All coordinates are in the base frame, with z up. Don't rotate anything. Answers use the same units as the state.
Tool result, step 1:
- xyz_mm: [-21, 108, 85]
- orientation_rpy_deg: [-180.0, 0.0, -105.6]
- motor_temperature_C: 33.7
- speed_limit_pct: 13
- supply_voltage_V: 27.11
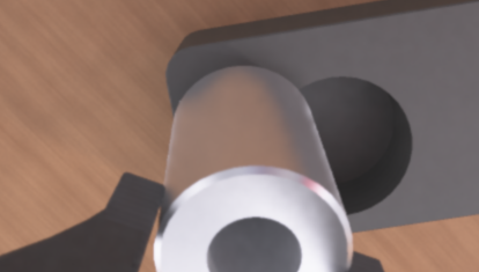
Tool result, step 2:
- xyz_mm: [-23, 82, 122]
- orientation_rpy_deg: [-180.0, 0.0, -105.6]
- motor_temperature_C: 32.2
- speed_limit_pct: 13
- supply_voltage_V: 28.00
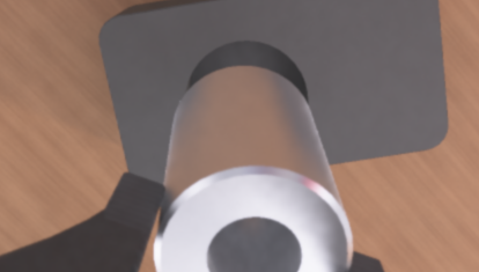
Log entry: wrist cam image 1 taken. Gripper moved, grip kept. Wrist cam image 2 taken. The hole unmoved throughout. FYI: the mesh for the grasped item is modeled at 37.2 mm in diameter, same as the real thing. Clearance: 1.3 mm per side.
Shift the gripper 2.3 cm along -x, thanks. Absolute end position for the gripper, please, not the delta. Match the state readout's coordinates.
[-46, 82, 122]
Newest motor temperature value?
32.2 C
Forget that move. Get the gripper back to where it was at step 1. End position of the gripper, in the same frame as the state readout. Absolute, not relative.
[-21, 108, 85]
